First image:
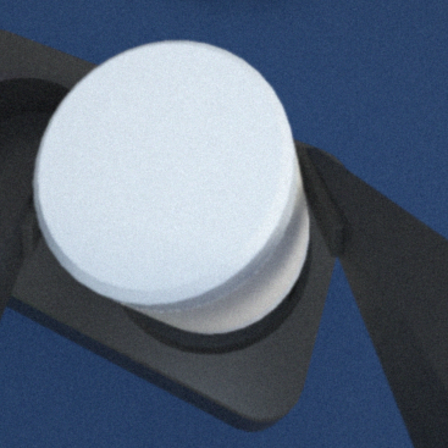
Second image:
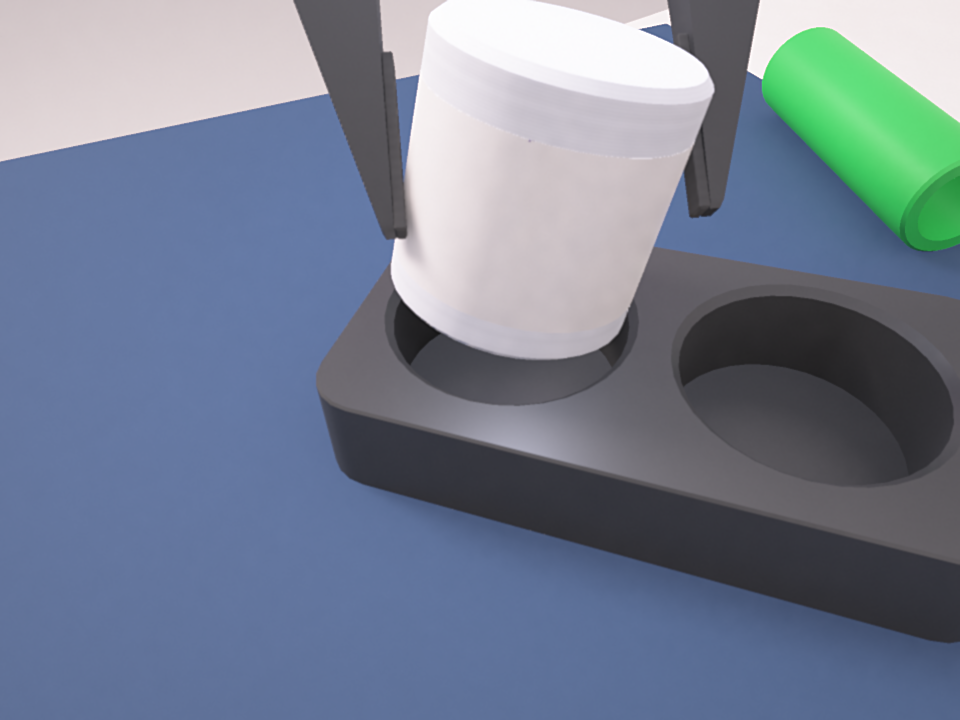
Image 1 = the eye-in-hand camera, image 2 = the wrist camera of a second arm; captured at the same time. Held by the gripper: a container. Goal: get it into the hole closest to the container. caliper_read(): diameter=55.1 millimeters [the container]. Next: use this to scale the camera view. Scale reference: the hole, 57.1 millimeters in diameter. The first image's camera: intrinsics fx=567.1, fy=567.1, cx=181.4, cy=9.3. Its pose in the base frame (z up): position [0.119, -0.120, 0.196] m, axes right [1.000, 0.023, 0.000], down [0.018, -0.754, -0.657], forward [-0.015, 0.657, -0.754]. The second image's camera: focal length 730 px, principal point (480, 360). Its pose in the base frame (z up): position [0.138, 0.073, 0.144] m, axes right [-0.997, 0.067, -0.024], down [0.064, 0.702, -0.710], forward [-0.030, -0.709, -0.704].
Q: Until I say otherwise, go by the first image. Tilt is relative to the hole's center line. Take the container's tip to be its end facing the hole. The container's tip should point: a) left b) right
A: a
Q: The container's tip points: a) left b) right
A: b
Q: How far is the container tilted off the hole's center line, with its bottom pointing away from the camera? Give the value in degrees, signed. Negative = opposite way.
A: +8
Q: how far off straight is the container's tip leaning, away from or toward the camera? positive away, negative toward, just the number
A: +8°
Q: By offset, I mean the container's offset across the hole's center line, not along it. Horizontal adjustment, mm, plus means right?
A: -0.8 mm
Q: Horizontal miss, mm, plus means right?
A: 0.8 mm
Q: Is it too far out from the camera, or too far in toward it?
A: Too far out from the camera, 0.8 mm.
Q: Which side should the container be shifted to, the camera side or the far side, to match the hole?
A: The camera side, 0.8 mm.
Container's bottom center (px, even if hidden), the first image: (210, 223)
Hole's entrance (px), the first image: (206, 234)
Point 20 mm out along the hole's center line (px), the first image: (208, 207)
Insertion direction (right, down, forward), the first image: [0.00, 0.66, 0.75]
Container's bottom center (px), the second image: (507, 291)
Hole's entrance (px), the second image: (510, 311)
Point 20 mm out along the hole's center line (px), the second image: (511, 243)
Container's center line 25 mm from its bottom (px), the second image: (533, 194)
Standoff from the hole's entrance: 6.8 mm
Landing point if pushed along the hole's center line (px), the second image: (507, 313)
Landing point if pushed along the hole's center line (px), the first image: (209, 232)
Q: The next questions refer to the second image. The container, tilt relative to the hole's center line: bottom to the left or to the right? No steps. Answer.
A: Left
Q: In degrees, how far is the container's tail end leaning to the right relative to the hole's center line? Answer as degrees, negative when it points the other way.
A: +13
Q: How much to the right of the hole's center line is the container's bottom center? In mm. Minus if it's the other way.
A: -0.8
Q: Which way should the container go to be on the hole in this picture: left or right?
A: right
